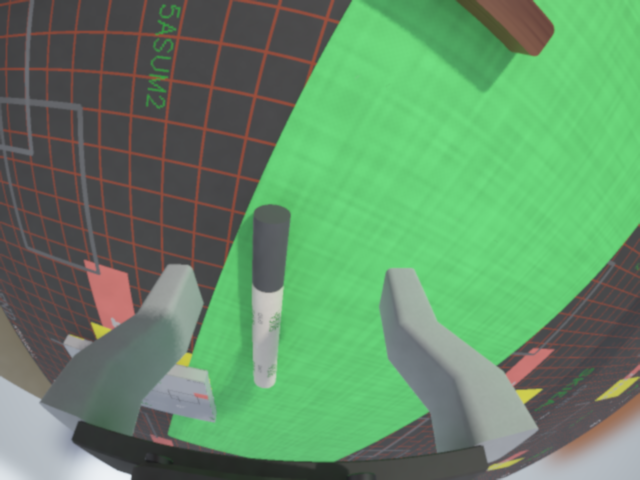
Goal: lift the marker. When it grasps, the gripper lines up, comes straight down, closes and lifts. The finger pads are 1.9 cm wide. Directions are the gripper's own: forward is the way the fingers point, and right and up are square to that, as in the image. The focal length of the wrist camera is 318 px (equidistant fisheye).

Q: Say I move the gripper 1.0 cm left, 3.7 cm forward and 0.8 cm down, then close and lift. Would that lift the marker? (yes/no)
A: no
